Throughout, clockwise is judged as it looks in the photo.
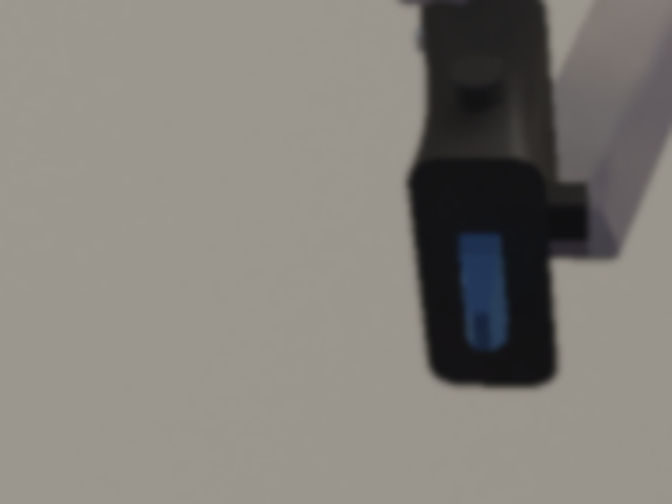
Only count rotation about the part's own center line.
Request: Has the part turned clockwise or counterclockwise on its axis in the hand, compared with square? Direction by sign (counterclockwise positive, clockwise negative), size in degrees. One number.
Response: -16
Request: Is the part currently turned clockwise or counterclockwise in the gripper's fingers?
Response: clockwise
